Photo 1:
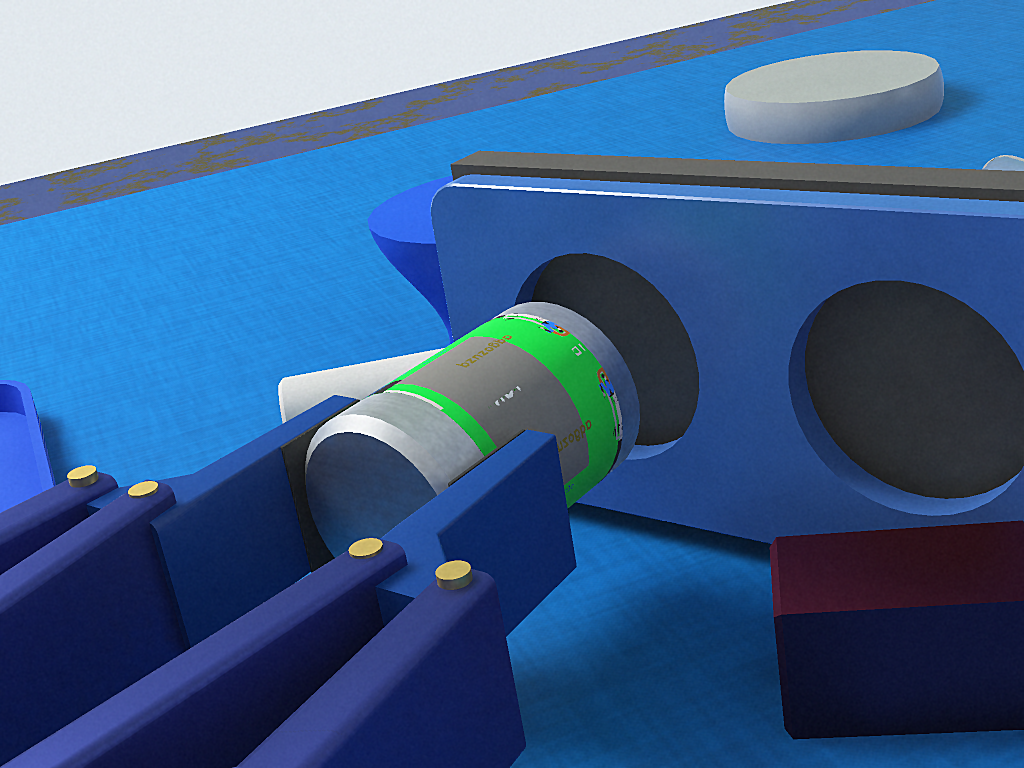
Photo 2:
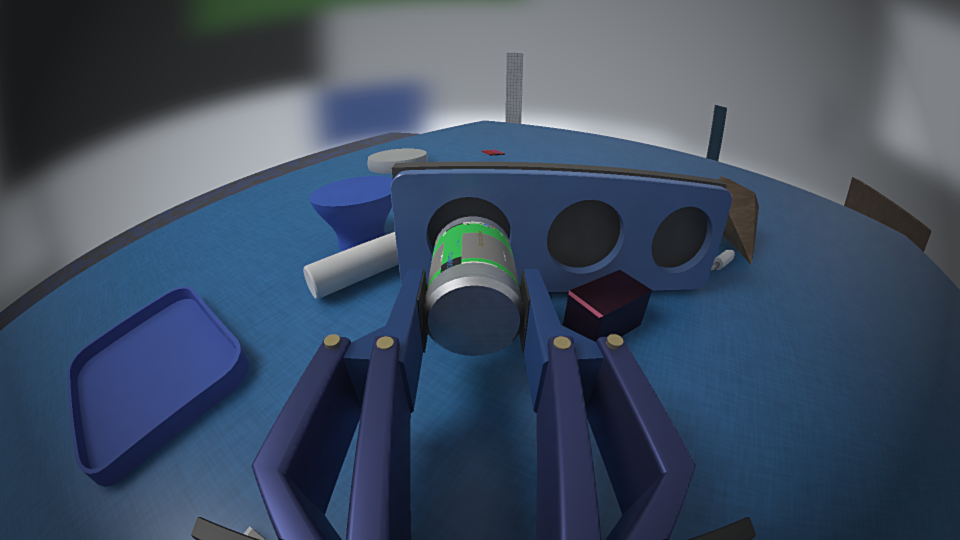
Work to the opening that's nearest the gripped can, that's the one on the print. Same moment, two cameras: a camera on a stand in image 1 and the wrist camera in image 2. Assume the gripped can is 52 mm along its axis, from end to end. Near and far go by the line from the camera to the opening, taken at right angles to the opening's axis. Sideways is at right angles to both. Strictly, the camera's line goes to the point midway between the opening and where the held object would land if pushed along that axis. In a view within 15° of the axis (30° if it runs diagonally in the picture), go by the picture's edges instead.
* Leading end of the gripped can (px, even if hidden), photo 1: (563, 386)
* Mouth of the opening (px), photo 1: (601, 358)
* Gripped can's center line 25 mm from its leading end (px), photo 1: (481, 446)
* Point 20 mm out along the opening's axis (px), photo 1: (540, 402)
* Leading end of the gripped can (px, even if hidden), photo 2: (472, 249)
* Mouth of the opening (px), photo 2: (468, 237)
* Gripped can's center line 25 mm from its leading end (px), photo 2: (473, 279)
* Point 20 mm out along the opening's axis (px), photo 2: (468, 257)
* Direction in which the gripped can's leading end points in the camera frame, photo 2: [-0.01, -0.52, 0.85]
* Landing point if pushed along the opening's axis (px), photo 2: (472, 235)
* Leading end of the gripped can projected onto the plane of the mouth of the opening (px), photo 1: (609, 354)

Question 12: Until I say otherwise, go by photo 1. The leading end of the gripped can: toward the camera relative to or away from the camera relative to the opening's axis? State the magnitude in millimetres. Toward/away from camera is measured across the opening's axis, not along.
Toward, 2.1 mm

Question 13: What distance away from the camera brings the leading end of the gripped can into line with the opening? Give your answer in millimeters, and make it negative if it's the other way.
2.1

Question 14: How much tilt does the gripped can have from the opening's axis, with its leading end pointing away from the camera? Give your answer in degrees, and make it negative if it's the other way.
0.5

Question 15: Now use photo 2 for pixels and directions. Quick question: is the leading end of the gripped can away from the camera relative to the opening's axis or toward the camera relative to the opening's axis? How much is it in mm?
Toward, 1.1 mm

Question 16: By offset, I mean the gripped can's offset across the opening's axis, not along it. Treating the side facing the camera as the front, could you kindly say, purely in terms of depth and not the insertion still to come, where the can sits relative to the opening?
In front of it
